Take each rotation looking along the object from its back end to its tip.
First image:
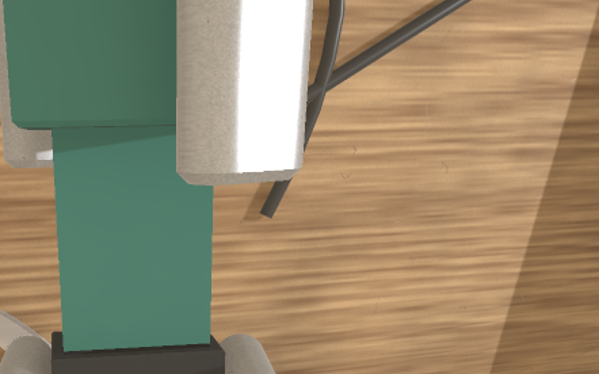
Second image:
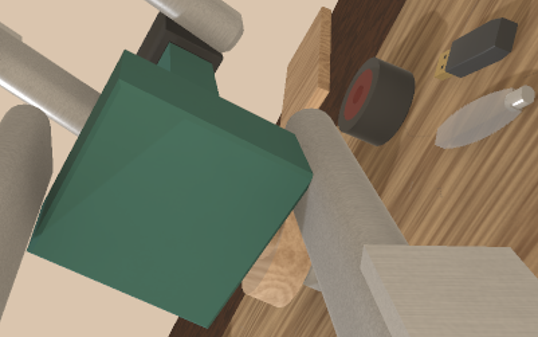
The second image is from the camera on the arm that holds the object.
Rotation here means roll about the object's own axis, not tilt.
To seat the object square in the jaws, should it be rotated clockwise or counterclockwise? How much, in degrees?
Counterclockwise, 27°
